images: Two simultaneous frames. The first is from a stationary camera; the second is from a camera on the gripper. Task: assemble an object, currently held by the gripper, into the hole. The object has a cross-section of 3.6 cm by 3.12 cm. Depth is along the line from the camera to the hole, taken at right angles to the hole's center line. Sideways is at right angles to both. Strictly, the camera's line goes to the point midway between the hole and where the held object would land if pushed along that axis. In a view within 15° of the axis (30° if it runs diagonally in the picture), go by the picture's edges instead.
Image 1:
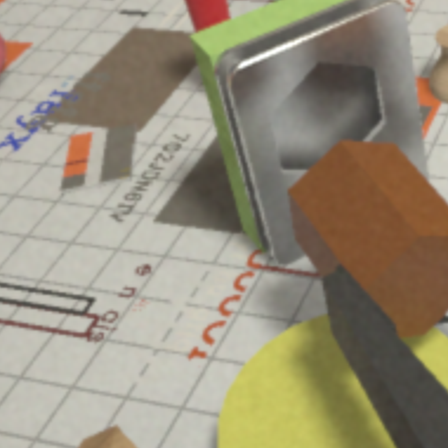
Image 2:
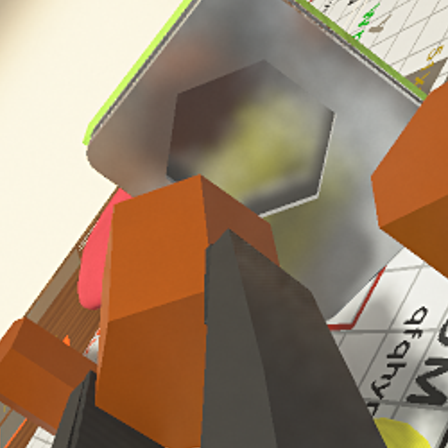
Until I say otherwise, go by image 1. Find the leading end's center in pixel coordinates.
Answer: [344, 190]
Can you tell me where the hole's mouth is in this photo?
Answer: [330, 119]
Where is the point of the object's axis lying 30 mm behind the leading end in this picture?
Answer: [403, 264]
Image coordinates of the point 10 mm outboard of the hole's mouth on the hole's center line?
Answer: [346, 135]
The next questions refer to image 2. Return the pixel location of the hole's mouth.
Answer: [248, 146]
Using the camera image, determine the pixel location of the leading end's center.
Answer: [184, 252]
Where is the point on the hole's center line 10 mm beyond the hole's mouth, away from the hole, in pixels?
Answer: [250, 162]
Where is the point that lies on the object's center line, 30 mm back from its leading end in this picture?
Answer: [191, 344]
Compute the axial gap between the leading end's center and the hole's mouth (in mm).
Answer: 37 mm
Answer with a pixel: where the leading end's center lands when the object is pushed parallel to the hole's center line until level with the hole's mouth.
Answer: [188, 181]
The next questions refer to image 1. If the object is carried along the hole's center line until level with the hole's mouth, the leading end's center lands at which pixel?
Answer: [280, 125]
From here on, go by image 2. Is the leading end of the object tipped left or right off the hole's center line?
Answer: Left
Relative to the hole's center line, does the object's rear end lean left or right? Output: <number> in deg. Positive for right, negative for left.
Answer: 3
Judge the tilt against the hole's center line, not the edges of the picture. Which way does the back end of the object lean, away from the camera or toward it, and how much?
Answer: Away from the camera, 6 degrees.
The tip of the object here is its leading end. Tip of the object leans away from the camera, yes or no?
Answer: No
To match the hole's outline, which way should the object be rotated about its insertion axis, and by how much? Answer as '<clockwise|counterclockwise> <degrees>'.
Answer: counterclockwise 2
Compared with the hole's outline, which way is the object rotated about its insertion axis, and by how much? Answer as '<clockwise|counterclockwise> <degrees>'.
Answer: clockwise 2
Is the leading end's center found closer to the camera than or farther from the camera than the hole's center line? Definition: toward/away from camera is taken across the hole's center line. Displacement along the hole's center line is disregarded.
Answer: Farther
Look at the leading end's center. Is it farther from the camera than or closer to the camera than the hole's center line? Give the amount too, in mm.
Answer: Farther, 8 mm
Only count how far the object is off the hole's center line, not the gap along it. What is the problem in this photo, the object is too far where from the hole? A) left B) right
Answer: A
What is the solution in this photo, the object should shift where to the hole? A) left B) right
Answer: B
